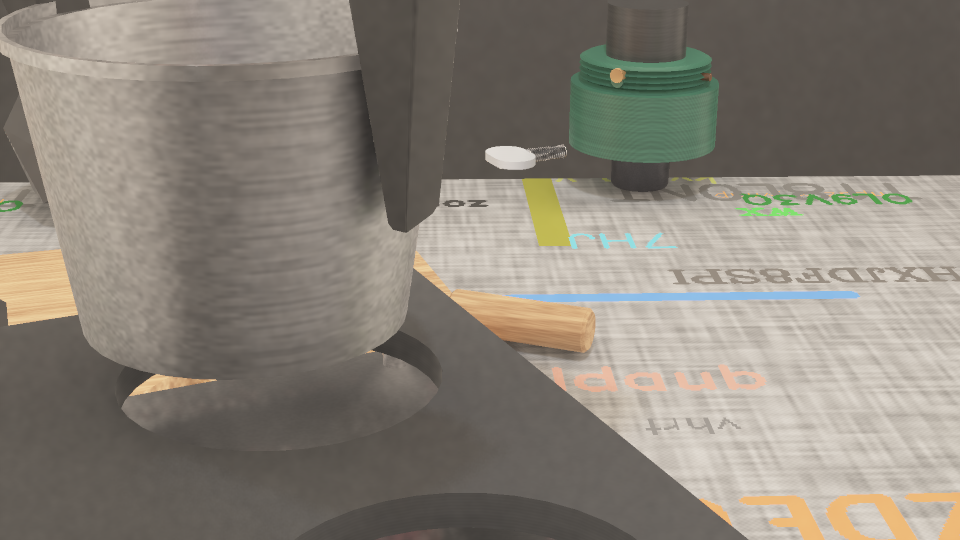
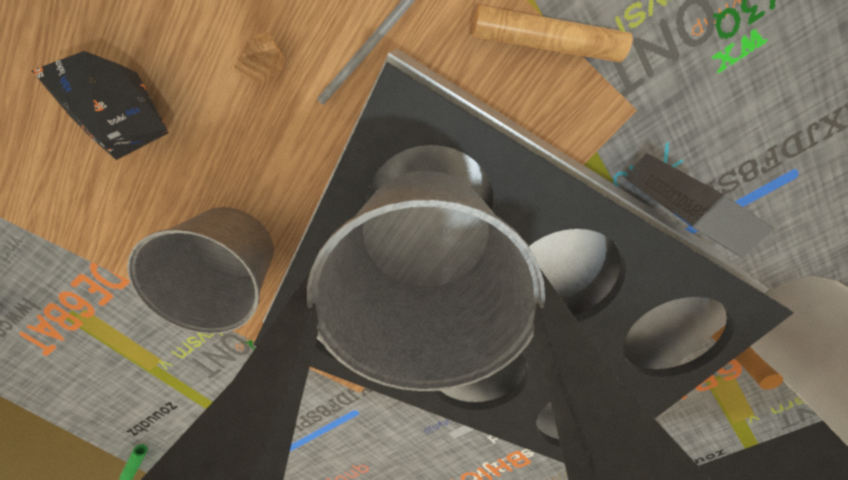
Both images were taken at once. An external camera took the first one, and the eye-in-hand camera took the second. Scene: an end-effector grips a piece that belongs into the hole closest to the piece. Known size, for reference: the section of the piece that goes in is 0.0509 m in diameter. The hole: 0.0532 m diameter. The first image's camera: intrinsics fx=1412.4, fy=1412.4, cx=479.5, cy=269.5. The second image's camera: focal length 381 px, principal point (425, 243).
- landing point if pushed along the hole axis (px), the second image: (425, 220)
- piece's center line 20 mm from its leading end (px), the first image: (240, 192)
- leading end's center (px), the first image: (247, 312)
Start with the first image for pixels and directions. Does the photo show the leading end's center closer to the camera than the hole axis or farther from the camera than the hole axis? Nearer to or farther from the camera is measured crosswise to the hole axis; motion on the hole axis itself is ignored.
closer
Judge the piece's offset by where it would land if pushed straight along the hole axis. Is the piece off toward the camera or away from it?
toward
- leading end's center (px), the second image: (425, 233)
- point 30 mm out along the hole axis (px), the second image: (431, 244)
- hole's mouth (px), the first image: (281, 375)
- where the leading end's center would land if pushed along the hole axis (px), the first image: (251, 382)
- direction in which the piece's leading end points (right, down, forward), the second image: [0.00, -0.48, 0.88]
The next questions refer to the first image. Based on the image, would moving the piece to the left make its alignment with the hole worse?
Yes
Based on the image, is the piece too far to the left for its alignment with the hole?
Yes
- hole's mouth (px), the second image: (430, 209)
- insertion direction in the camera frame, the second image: [0.00, -0.48, 0.88]
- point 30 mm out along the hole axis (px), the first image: (272, 201)
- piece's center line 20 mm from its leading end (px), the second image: (425, 260)
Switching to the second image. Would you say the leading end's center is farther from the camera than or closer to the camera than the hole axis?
farther
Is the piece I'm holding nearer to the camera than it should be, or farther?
It's farther than it should be.
